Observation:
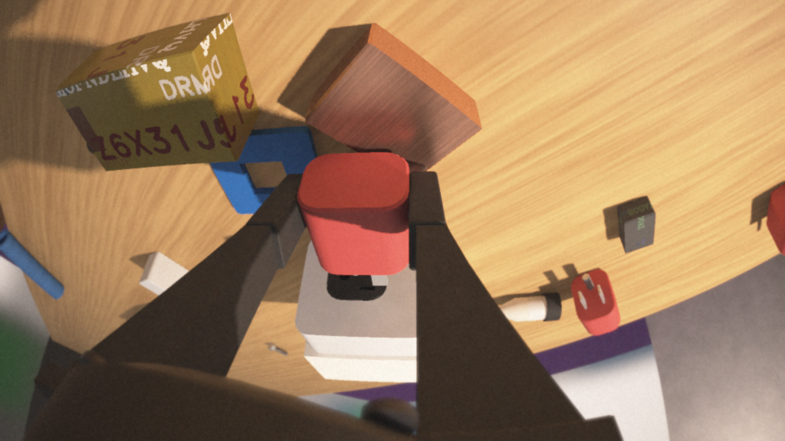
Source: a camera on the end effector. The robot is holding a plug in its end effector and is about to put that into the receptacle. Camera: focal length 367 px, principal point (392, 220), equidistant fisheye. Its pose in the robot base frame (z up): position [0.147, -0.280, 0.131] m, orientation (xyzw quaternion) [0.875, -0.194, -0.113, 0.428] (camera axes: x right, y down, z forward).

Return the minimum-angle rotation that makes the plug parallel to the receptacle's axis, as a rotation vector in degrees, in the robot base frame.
[3, -1, 0]

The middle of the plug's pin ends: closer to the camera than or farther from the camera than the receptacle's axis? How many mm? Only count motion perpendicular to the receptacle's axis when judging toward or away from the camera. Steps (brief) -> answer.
Tip at (369, 271), receptacle at (357, 275)
Gap along the axis ≈ 8.3 mm
Pushed straight in, it lands at (371, 280)
Its miss has a component of 8.4 px closer to the camera
Scale that way ≈ 1.91 px/mm
Offset = 8.4 / 1.91 = 4.4 mm
Answer: 4.4 mm closer

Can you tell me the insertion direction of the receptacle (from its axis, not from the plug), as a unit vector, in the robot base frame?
[-0.39, -0.92, 0.00]

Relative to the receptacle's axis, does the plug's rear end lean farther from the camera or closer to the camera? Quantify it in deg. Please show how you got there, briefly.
Tip at (369, 271)
50 mm back along its center line: (355, 189)
If it were straight, that would be at (354, 194)
The difference has a component of 5.7 px farther from the camera
At about 2.25 px/mm, that's 5.7 / 2.25 = 2.5 mm
Its rear end leans asin(2.5 / 50) = 3° that way, so its tip points closer to the camera
Answer: 3 deg farther

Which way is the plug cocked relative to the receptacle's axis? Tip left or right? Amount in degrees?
1 deg left

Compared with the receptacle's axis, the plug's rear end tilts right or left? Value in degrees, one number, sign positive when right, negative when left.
1

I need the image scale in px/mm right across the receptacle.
2.2

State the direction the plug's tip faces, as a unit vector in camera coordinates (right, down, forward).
[0.05, 0.65, 0.76]

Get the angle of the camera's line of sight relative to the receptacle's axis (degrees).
30

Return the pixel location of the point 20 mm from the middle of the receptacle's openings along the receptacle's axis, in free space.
(350, 251)
